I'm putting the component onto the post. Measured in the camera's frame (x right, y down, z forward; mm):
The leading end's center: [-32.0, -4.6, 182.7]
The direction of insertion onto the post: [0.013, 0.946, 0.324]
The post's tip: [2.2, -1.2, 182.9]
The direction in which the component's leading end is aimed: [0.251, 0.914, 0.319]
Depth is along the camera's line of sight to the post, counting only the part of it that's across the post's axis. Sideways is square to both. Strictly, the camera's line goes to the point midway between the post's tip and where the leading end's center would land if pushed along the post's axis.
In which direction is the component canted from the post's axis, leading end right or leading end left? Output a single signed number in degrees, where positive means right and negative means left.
+14

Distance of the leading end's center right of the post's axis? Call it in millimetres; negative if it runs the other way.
-34

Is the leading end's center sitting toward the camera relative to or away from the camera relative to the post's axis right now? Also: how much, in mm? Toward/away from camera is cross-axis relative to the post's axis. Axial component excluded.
4 mm away
